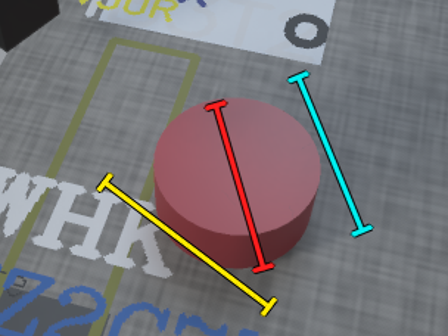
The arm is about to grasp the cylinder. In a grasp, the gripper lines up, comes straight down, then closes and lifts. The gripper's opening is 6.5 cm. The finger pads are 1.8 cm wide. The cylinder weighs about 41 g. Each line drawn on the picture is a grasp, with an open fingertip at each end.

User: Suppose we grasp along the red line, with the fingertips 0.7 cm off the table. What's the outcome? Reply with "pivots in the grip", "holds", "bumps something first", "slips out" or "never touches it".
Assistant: holds
